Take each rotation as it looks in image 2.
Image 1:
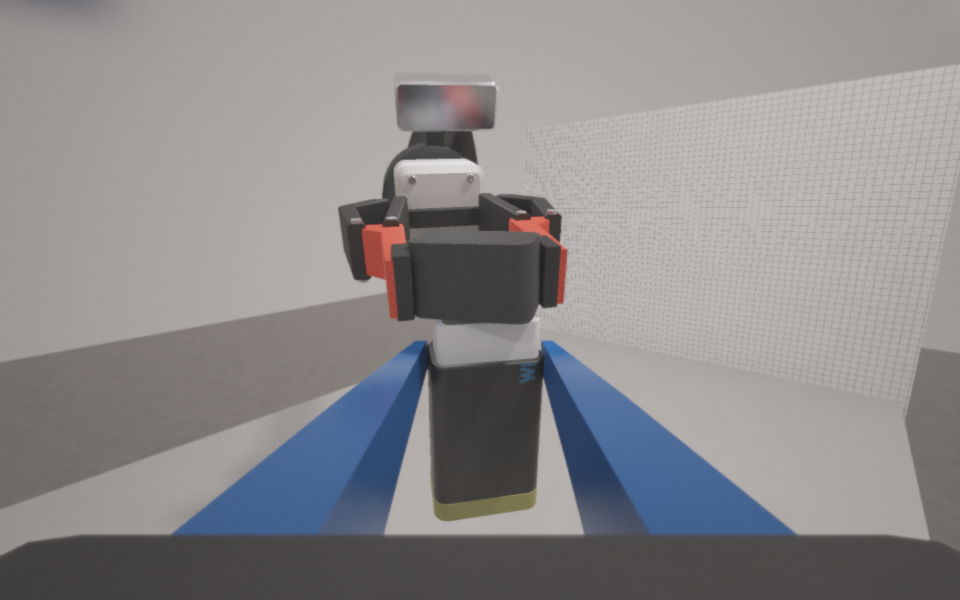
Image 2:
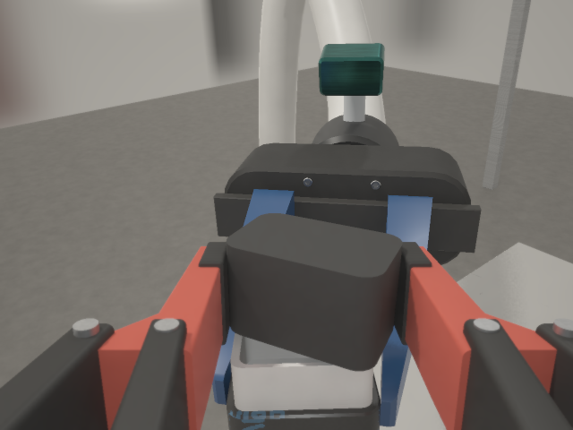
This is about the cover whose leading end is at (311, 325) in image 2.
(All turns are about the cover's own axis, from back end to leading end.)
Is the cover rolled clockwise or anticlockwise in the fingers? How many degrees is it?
26° clockwise
